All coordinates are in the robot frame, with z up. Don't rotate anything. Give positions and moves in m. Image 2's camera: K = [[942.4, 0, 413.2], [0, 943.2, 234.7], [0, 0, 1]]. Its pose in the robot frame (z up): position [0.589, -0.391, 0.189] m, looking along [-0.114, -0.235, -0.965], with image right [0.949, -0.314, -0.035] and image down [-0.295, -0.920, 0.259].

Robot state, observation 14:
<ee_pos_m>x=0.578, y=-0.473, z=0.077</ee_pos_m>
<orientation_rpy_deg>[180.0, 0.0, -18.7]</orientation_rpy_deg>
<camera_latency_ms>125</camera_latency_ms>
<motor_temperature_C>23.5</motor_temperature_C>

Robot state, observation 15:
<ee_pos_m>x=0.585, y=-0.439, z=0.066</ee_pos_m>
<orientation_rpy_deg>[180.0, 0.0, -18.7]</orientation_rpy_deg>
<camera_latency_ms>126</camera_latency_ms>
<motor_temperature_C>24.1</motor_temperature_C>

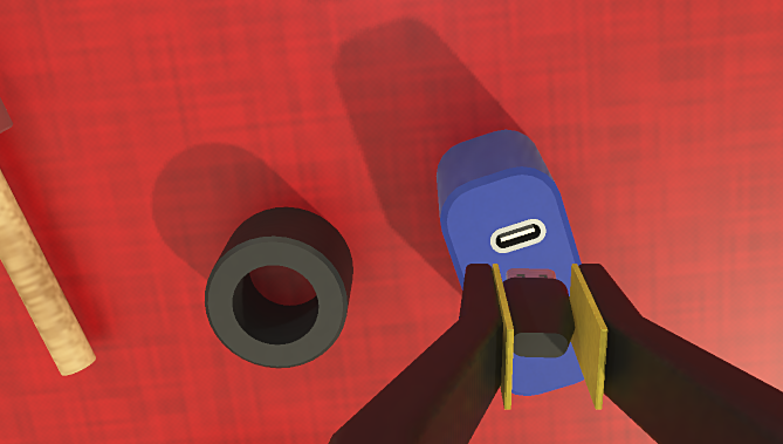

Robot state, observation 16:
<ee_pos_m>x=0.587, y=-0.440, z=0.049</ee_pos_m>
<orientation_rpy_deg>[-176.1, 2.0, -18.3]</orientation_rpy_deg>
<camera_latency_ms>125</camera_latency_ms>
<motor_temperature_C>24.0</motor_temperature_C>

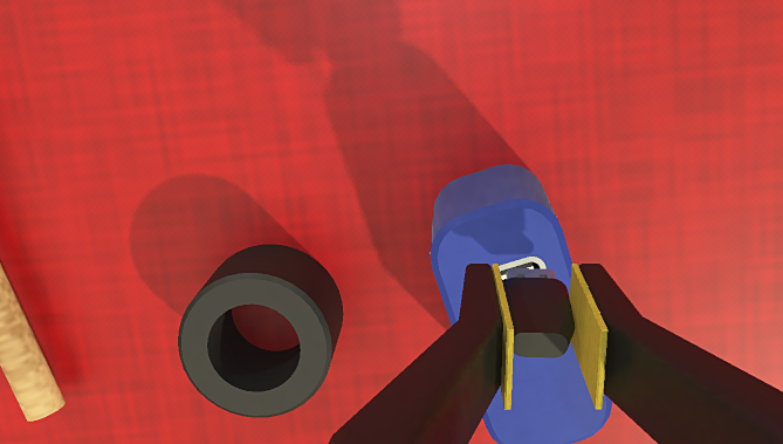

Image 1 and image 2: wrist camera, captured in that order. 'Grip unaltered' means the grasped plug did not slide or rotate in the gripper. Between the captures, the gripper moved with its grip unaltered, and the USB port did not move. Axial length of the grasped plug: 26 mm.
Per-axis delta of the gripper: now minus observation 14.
x=0.009, y=0.033, z=-0.028

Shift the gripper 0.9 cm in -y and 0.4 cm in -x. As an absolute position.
x=0.583, y=-0.449, z=0.049

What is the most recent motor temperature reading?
24.0 C
